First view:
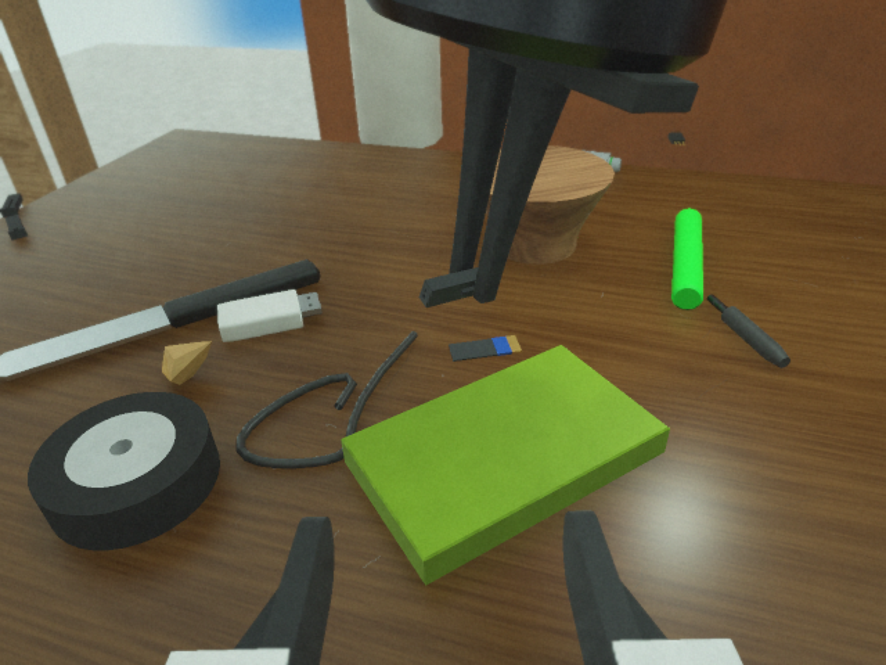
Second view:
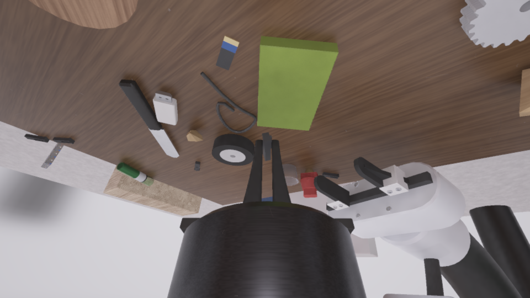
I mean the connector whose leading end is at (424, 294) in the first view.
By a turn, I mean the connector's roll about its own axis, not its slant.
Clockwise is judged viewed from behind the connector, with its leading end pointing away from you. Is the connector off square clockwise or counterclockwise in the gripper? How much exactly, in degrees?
counterclockwise, 15°
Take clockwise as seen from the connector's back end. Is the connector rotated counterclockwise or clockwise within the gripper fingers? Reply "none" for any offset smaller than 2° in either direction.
counterclockwise
